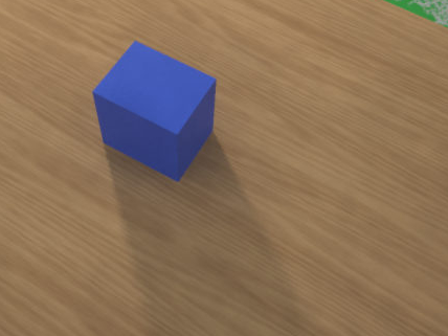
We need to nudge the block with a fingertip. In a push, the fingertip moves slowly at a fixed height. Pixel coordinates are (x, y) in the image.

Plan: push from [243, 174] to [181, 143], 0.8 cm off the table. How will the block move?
It slides along with almost no turn.
